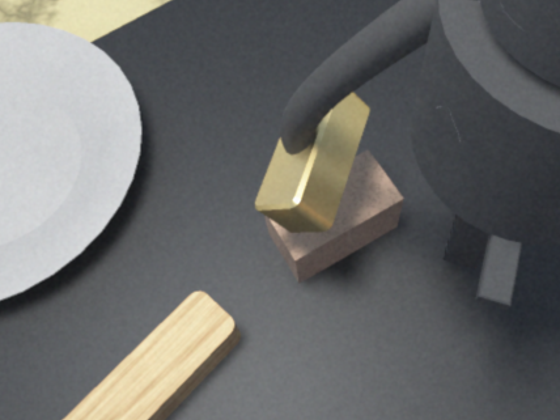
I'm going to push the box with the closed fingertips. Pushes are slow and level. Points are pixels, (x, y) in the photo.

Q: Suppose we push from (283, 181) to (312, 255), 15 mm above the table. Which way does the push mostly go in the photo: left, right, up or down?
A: down

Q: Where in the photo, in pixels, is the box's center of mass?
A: (333, 217)

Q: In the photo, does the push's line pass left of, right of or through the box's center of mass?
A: Left of it

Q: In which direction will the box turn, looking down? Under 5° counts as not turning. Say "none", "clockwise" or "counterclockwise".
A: counterclockwise
